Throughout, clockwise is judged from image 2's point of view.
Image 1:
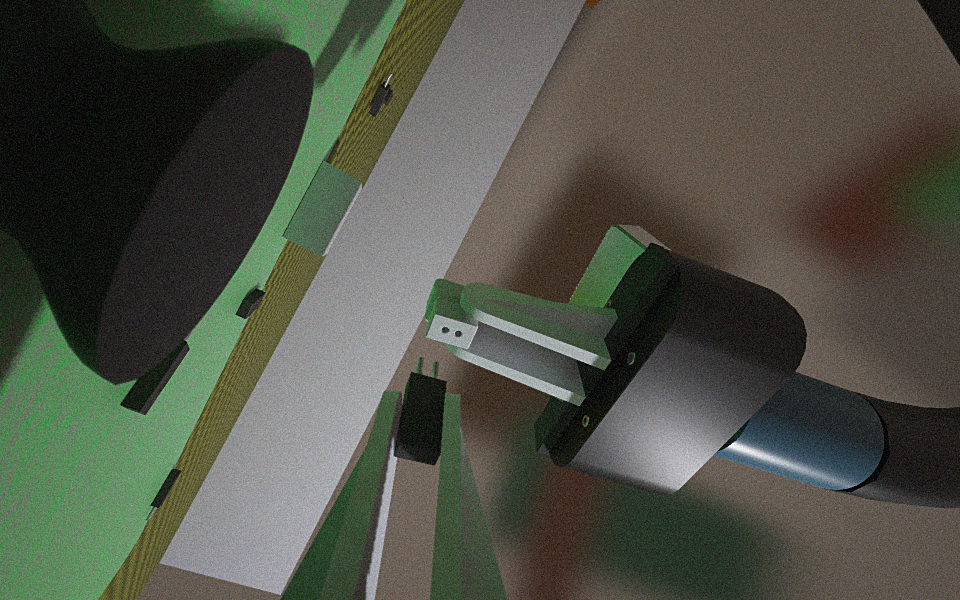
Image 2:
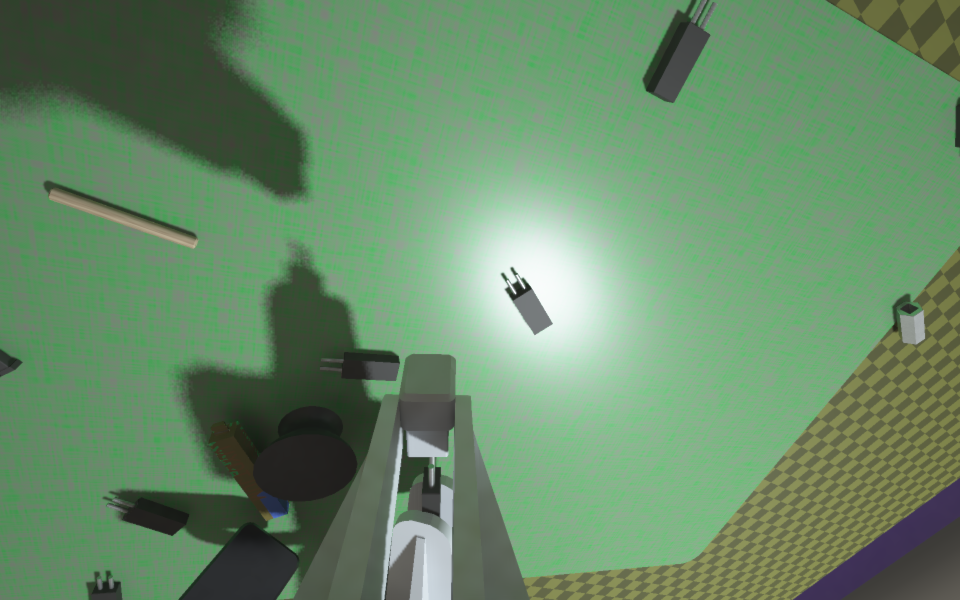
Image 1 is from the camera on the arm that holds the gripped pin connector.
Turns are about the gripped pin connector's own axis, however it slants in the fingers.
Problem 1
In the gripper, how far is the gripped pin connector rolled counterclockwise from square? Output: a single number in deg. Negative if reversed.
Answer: 15
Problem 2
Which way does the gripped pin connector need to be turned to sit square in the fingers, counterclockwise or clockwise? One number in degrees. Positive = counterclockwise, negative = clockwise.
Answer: -15
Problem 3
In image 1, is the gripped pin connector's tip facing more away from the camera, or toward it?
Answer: away
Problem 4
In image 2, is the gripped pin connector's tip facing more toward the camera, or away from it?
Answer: toward
